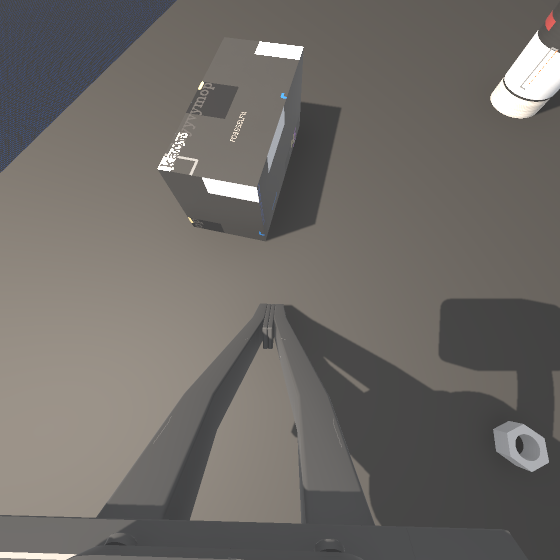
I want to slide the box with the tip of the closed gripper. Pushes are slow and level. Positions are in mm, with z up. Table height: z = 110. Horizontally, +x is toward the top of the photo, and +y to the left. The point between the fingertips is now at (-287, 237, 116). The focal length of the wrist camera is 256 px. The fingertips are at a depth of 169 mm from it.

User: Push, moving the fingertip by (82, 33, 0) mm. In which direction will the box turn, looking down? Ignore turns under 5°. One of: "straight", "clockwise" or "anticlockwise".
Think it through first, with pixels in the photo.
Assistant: The push goes from (271, 312) to (230, 208).
In the photo, it goes mostly up.
The center of mass is at (245, 142). Projected to the push's height, it's at (249, 166).
The push's line passes left of the center of mass.
Pushing up, left of the center of mass, turns it clockwise.
Answer: clockwise
